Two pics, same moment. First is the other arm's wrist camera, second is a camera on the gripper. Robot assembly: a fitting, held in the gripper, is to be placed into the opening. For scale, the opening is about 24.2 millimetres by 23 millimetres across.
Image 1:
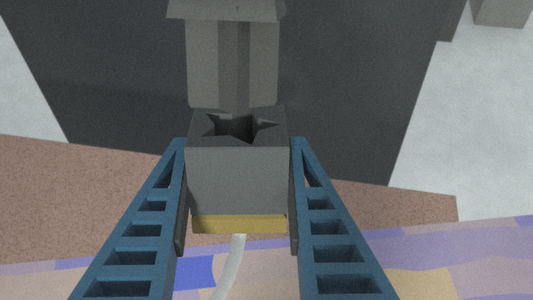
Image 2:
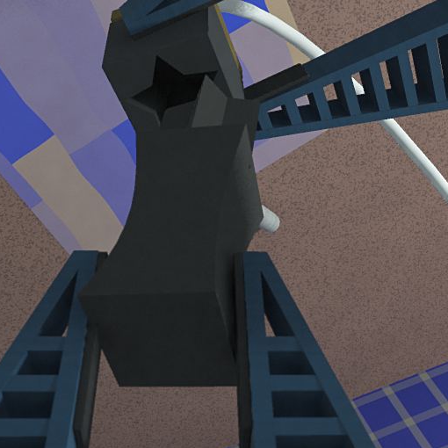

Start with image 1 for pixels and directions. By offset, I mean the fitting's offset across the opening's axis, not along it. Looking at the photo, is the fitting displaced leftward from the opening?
Yes

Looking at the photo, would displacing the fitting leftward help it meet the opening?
No

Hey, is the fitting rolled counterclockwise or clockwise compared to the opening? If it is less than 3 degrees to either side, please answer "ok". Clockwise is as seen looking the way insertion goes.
Clockwise

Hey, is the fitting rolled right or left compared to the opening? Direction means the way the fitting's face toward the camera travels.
Left

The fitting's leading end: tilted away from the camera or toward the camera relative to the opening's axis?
Toward

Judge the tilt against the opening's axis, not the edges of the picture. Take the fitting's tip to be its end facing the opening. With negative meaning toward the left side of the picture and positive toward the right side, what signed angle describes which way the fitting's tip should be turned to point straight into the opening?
+2°

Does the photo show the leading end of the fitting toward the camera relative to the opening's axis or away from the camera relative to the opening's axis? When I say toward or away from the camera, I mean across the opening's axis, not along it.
Toward

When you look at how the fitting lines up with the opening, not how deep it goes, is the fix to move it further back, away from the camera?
Yes
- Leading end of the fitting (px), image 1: (231, 102)
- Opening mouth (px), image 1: (238, 124)
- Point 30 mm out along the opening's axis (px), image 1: (235, 19)
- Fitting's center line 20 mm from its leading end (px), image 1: (231, 22)
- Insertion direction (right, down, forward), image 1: [-0.01, 0.86, 0.52]
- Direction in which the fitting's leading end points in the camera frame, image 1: [-0.03, 0.92, 0.38]
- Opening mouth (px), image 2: (176, 99)
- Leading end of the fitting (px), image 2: (215, 117)
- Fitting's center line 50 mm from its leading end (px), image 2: (179, 272)
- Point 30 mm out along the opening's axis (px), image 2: (173, 174)
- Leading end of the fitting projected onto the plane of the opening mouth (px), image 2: (215, 91)
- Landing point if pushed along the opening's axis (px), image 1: (233, 140)
